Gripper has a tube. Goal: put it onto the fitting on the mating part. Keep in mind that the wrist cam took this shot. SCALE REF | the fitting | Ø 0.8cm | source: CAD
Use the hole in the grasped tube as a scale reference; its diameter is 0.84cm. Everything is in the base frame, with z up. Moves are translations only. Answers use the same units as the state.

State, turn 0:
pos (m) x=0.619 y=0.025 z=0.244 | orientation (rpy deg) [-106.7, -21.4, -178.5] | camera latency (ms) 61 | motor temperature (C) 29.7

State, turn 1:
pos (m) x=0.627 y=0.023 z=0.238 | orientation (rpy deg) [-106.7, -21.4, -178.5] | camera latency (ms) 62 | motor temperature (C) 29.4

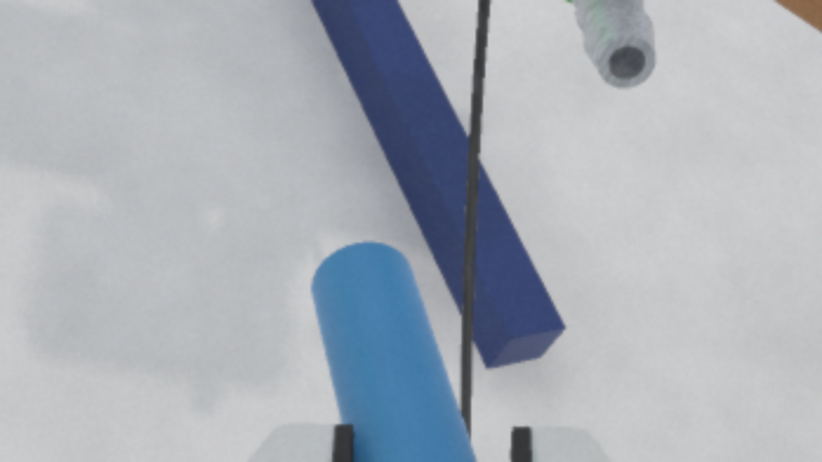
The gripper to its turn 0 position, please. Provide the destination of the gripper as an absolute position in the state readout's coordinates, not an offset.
x=0.619 y=0.025 z=0.244
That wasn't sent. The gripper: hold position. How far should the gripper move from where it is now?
x=0.000 y=0.000 z=0.000
